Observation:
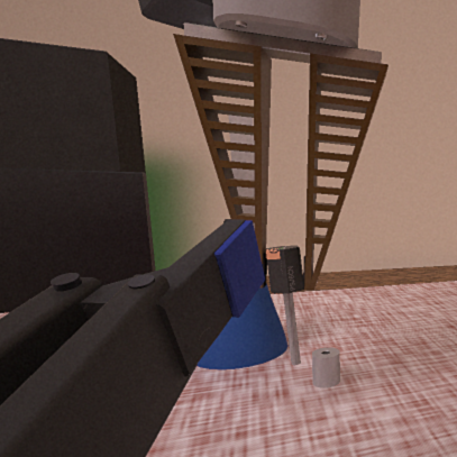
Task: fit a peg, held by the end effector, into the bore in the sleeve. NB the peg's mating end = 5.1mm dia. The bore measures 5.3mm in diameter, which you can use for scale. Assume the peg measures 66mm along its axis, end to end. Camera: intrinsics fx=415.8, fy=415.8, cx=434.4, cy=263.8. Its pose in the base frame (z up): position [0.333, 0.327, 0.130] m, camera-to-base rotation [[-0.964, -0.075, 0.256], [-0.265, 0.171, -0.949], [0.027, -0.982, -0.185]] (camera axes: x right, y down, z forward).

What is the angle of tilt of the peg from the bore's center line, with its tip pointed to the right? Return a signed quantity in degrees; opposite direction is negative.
4
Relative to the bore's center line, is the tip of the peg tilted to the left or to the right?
right
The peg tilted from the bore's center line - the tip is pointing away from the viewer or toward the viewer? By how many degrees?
toward, 2°
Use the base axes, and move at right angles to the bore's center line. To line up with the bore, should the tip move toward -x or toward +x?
+x
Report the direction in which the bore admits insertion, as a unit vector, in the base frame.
[0.00, 0.00, -1.00]
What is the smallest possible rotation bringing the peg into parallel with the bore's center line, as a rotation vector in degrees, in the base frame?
[0, -5, 0]
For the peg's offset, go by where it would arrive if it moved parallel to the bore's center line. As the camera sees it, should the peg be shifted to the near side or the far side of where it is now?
the far side
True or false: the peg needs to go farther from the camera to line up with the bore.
True
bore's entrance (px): [325, 352]
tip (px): [296, 363]
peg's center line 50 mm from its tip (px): [285, 276]
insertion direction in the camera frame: [-0.03, 0.98, 0.18]
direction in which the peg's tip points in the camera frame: [0.06, 0.98, 0.17]
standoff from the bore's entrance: 8.6 mm
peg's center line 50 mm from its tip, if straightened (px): [293, 277]
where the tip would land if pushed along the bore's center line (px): [296, 377]
